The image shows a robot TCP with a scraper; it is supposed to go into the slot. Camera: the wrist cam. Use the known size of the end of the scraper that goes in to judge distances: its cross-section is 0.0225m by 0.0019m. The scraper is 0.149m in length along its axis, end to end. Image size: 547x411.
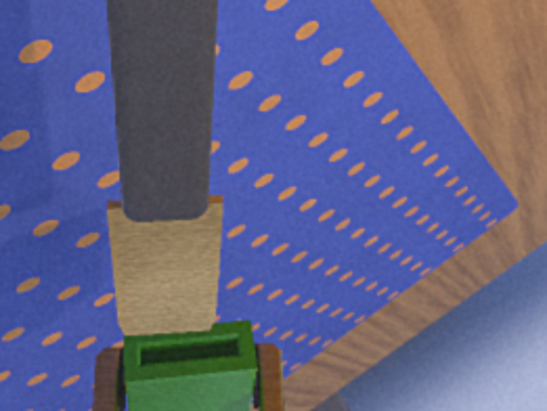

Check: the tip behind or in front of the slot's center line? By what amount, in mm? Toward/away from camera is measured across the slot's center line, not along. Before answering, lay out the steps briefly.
Tip at (167, 331), slot at (189, 349)
Gap along the axis ≈ 16.7 mm
Pushed straight in, it lands at (168, 359)
Its miss has a component of 8.3 px toward the viewer
Scale that way ≈ 4.05 px/mm
Offset = 8.3 / 4.05 = 2.0 mm
Answer: In front, 2.0 mm
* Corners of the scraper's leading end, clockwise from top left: (125, 331), (209, 326), (209, 330), (125, 335)
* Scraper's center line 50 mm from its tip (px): (165, 228)
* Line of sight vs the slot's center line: 22 deg
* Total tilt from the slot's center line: 0 deg
